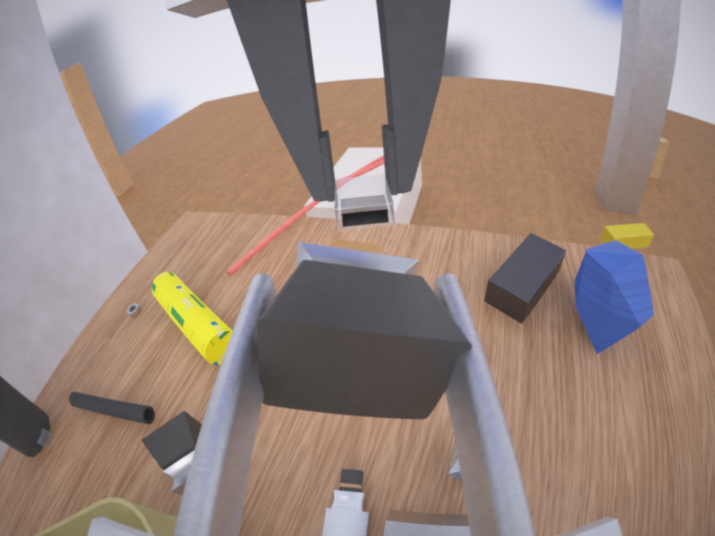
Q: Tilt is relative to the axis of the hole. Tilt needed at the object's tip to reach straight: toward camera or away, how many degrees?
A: Toward, 3°
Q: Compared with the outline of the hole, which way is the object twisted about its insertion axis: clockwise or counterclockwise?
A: It's twisted clockwise.
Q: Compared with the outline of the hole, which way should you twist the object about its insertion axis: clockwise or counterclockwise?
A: Twist it counterclockwise.
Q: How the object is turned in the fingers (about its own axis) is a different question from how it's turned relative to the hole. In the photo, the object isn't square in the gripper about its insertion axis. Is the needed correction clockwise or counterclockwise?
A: Counterclockwise
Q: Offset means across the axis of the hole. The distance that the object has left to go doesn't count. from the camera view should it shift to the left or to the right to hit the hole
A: to the right
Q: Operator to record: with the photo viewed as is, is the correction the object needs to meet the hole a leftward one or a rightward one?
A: Rightward
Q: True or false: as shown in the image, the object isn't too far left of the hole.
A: False
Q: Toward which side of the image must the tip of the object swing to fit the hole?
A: Left
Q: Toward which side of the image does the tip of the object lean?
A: Right
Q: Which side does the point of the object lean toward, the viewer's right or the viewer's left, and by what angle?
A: The viewer's right, 2°
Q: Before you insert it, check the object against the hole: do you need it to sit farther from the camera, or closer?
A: Closer
